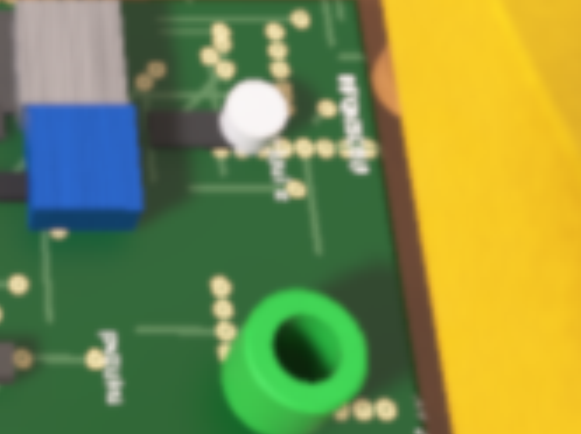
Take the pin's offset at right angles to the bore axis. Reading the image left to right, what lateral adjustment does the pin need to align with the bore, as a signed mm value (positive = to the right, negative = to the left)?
+1.1 mm
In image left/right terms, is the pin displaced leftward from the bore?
Yes
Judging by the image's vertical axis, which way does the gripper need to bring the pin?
Down
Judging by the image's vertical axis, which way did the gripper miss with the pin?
Up
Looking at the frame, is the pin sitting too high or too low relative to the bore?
Too high
